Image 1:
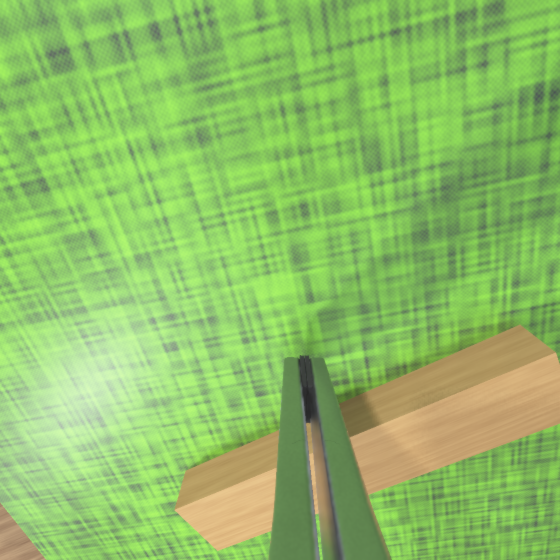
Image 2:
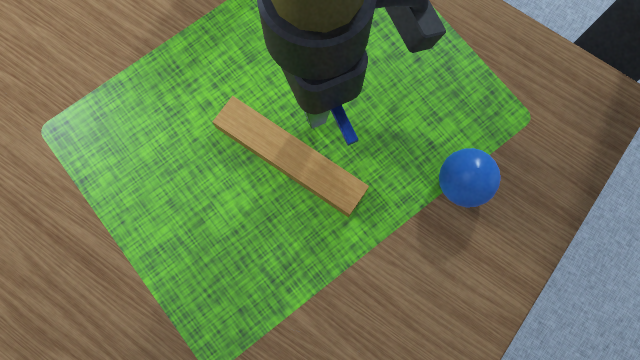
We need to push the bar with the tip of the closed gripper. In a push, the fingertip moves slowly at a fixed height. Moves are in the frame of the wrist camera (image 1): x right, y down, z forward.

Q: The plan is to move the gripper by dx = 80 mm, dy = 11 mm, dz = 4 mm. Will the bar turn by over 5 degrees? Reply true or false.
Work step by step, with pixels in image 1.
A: The push goes from (303, 372) to (504, 397).
In image 1, it goes mostly right.
The center of mass is at (355, 447).
The push's line passes above the center of mass.
Pushing right, above the center of mass, turns it clockwise.
Answer: true

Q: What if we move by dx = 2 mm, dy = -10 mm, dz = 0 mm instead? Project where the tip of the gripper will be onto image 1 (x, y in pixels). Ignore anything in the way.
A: (308, 345)

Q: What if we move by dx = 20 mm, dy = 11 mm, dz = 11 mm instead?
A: (350, 391)
